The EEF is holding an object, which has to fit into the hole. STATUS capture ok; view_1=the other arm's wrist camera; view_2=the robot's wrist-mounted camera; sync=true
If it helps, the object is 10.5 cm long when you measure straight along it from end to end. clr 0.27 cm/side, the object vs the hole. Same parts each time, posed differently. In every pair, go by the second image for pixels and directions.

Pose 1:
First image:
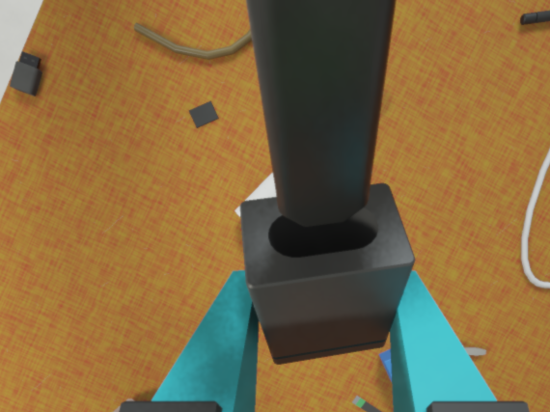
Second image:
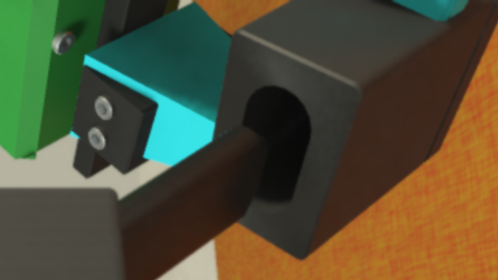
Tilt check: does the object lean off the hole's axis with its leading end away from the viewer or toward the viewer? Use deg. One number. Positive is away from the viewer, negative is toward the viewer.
0
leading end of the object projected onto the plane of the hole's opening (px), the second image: (269, 152)
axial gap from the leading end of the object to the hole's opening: 3.8 mm

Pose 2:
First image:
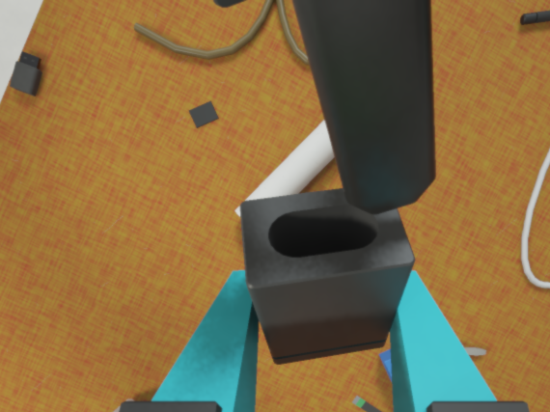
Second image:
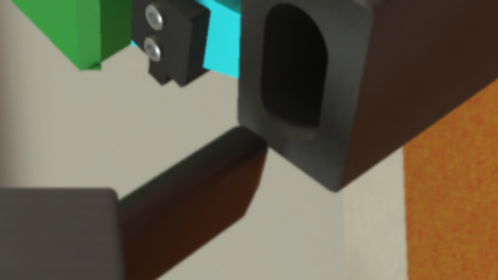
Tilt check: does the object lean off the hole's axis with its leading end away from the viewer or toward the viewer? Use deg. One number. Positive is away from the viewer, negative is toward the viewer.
16
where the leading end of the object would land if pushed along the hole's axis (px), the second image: (282, 143)
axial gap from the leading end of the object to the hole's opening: 5.7 mm

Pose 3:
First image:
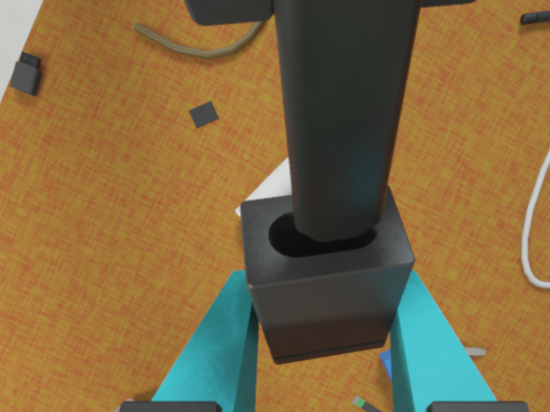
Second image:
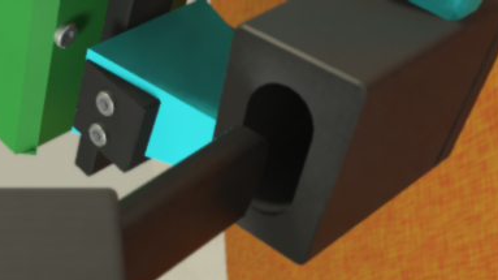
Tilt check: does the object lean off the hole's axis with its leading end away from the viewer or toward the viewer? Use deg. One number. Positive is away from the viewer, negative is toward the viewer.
1
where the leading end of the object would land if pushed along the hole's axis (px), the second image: (257, 161)
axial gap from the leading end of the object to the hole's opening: 0.8 mm
